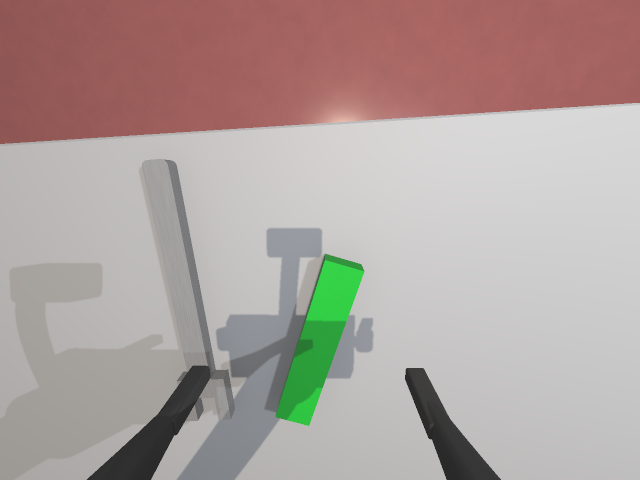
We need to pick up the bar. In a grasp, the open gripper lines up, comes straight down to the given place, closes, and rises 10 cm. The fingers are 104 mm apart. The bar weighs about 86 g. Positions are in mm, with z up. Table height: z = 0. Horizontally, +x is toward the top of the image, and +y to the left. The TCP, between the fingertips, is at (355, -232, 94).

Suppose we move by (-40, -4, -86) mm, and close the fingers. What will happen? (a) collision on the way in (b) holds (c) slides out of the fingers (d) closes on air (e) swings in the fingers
b

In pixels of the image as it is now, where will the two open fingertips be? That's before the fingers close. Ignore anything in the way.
(261, 339) and (377, 340)

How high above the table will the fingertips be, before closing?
8 mm

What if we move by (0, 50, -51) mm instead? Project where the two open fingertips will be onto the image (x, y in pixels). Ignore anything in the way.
(174, 319) and (315, 320)

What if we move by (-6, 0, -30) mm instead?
(231, 345) and (390, 346)
